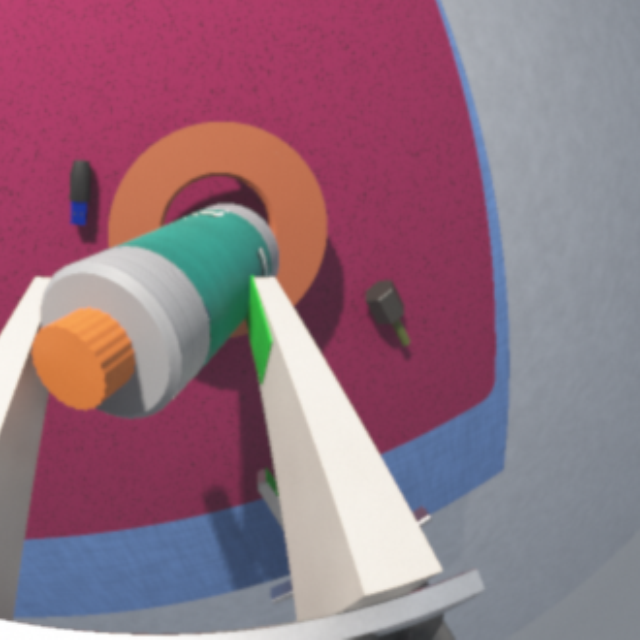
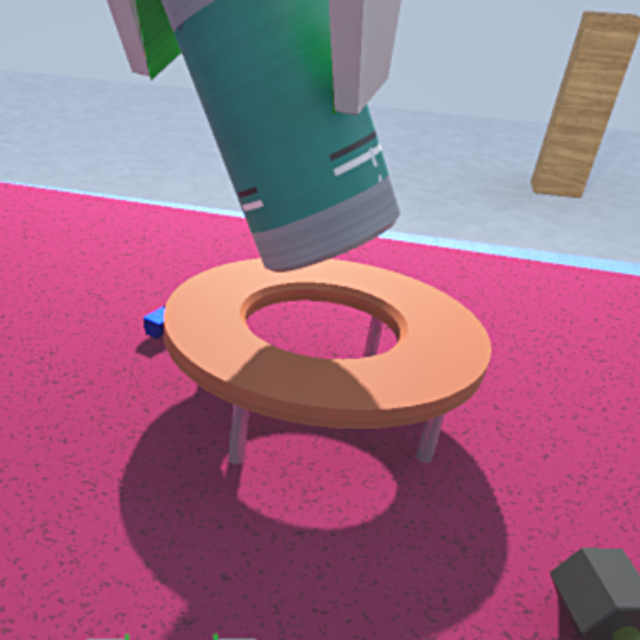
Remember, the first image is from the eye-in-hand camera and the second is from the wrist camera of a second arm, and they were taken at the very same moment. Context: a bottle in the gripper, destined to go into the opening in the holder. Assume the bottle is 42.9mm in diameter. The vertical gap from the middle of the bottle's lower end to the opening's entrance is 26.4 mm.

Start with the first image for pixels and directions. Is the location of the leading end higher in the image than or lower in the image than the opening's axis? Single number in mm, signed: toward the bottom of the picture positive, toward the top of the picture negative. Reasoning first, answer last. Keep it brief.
Leading end at x=230, y=255, opening at x=218, y=231
Gap along the axis ≈ 26.4 mm
Pushed straight in, it lands at x=221, y=241
Its miss has a component of 9.9 px toward the bottom of the picture
Scale that way ≈ 2.1 px/mm
Offset = 9.9 / 2.1 = 4.7 mm
So: 4.7
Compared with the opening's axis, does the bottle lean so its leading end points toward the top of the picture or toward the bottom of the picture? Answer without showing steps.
Up
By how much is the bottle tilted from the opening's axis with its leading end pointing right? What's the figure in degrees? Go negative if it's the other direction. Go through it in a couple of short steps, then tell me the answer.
Leading end at x=230, y=255
50 mm back along its center line: x=174, y=296
If it were straight, that would be at x=256, y=294
The difference has a component of 79.9 px left
At about 3.23 px/mm, that's 79.9 / 3.23 = 24.7 mm
Its back end leans asin(24.7 / 50) = 30° that way, so its leading end points right
So: 30
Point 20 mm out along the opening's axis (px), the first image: x=225, y=240
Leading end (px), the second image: x=332, y=245
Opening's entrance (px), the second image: x=322, y=317
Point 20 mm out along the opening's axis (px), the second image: x=332, y=259
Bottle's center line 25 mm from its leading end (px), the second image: x=304, y=164
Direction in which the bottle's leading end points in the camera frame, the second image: [0.40, 0.85, 0.33]
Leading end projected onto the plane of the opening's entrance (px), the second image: x=319, y=323
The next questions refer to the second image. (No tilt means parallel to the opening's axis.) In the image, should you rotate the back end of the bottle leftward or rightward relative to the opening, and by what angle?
Rightward, 28°
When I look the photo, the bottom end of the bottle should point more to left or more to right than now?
left
